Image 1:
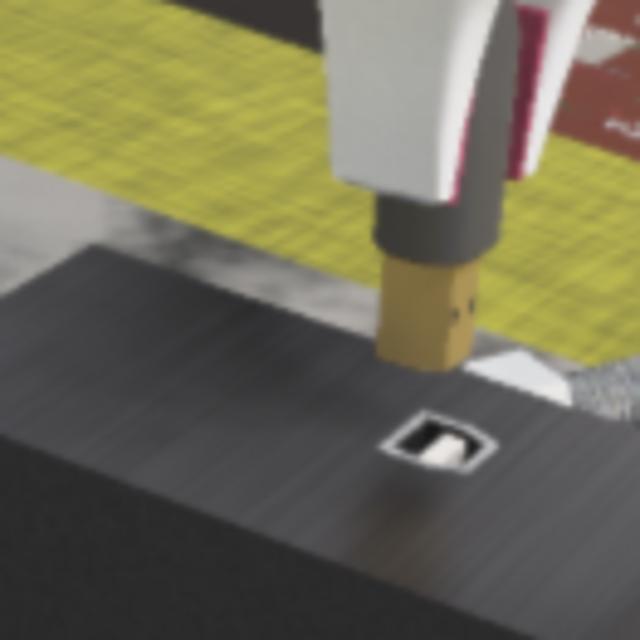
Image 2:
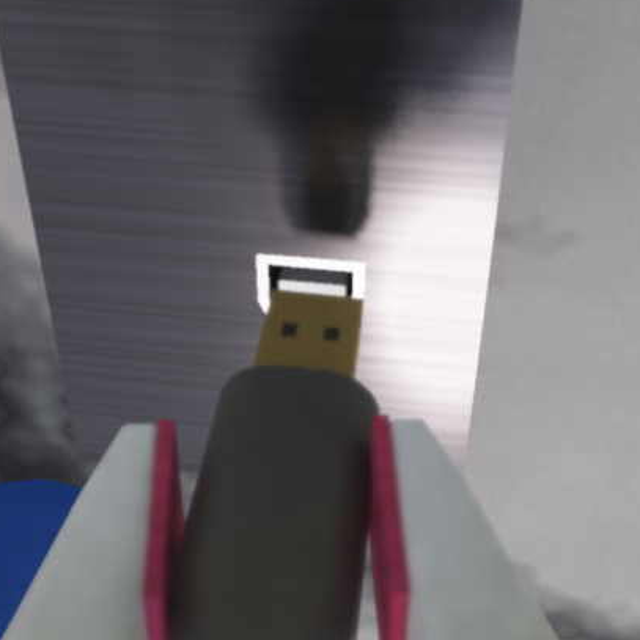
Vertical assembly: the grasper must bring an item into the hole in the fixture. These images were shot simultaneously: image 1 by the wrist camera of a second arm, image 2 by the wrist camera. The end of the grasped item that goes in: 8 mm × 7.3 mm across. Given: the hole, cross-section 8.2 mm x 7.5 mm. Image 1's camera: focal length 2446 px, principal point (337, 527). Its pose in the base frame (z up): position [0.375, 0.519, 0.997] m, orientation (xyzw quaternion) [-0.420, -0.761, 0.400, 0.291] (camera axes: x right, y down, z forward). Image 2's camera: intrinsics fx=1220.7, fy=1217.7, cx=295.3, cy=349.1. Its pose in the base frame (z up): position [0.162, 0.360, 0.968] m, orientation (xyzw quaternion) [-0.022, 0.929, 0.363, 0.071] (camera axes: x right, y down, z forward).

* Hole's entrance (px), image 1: (442, 444)
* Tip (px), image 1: (426, 355)
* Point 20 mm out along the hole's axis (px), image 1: (468, 263)
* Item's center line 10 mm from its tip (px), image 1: (434, 262)
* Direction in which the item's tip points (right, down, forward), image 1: [-0.06, 0.88, 0.47]
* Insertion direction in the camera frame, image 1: [-0.11, 0.85, 0.51]
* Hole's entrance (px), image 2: (310, 297)
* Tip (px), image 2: (316, 324)
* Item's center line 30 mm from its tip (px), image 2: (267, 586)
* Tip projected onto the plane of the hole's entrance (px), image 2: (328, 267)
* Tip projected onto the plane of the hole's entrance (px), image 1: (416, 426)
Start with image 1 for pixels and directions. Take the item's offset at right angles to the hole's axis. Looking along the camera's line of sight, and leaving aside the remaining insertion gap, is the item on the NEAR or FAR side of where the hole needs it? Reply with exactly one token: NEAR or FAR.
FAR
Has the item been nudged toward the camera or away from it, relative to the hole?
Away from it
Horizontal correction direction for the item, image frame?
right
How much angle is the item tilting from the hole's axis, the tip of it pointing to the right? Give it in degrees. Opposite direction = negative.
+3
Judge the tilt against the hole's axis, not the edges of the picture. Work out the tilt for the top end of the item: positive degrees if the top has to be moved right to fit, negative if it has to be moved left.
+3°
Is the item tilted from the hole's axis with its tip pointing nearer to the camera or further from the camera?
Nearer
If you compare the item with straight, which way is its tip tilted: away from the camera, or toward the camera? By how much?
Toward the camera, 3 degrees
